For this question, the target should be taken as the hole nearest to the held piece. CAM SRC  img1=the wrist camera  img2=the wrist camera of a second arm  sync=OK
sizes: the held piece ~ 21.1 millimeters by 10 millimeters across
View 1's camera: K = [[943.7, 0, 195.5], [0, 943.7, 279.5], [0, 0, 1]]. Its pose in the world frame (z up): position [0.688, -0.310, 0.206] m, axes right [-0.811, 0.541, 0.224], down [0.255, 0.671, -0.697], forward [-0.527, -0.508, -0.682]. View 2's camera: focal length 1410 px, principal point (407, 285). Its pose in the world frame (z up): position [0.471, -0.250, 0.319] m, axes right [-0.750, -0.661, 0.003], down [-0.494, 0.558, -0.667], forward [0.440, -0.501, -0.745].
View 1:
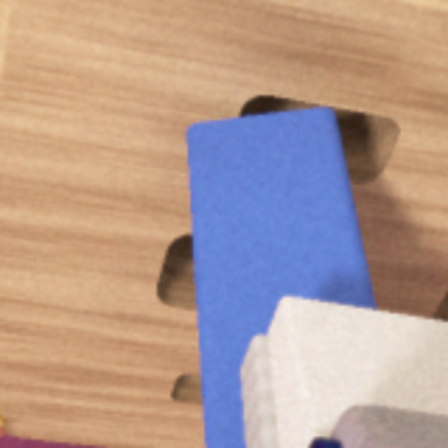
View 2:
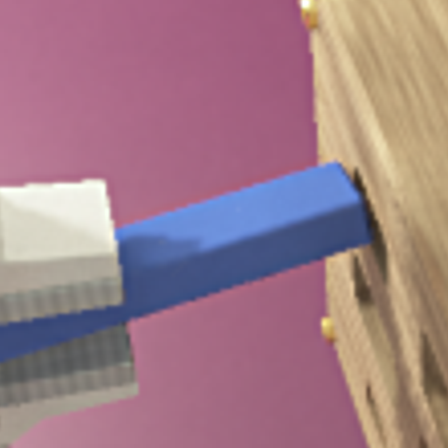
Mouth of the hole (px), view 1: (314, 141)
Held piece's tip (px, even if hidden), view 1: (261, 136)
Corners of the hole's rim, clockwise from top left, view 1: (246, 90), (407, 120), (375, 187), (224, 162)
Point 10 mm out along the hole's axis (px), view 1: (322, 185)
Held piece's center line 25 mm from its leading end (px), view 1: (279, 270)
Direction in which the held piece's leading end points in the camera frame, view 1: [-0.05, -0.78, 0.63]
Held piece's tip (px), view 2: (357, 199)
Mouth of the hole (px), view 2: (371, 226)
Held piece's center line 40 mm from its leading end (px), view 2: (153, 264)
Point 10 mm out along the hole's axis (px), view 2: (319, 237)
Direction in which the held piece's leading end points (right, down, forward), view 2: [0.94, -0.31, 0.14]
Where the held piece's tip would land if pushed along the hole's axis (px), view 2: (360, 199)
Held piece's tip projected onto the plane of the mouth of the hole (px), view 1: (261, 134)
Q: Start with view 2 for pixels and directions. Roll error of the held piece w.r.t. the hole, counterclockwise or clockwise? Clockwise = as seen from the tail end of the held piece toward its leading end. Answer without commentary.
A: Counterclockwise
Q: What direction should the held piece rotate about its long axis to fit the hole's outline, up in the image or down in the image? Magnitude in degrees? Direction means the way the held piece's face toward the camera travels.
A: Down, 20 degrees
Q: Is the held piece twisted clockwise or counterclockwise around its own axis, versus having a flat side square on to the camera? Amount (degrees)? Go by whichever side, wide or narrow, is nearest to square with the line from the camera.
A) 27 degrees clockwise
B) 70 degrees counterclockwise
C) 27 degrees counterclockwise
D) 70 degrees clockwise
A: A
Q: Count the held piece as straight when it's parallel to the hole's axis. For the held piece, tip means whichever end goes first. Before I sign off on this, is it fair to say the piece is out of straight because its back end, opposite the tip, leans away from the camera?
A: Yes
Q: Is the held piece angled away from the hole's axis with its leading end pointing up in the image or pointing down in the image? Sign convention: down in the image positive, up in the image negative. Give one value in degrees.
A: -6
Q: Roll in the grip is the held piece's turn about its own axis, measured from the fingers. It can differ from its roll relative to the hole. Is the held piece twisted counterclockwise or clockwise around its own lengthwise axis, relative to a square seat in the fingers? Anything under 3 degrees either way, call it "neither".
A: Counterclockwise
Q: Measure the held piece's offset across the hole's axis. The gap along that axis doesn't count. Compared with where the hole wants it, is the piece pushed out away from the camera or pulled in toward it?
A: Pushed out
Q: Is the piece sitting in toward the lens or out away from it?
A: out
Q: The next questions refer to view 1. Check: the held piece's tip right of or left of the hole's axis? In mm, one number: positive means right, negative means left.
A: -7.4
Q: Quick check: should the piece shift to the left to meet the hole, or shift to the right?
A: It should shift to the right.
